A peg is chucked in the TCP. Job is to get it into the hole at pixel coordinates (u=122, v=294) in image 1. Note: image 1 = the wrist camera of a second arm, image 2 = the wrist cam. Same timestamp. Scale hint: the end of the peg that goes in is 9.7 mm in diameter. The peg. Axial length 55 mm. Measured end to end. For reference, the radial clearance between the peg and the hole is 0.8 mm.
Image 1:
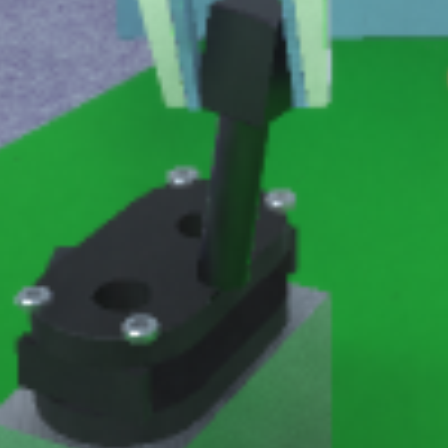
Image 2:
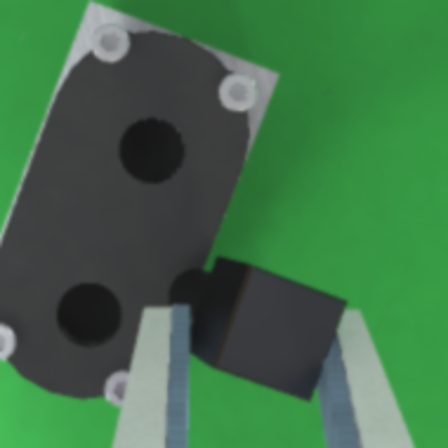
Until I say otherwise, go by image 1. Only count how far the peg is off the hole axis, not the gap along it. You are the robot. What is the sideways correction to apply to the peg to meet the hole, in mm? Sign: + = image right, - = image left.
-19 mm

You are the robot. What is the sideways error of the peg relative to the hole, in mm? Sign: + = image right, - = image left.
+19 mm
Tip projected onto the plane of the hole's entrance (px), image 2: (195, 294)
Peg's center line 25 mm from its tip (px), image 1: (239, 154)
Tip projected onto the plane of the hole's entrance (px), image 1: (222, 290)
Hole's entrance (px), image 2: (89, 315)
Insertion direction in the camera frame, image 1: [0.02, 0.97, 0.24]
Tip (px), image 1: (221, 277)
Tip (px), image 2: (196, 297)

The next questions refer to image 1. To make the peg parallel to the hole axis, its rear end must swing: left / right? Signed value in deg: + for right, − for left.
-8.8
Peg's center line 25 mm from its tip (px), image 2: (229, 311)
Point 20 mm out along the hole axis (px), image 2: (84, 333)
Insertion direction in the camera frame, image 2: [-0.04, -0.07, 1.00]

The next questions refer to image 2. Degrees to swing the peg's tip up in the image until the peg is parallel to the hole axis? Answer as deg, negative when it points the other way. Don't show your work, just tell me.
+2.3

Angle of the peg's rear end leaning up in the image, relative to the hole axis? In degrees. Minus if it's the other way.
+2.3
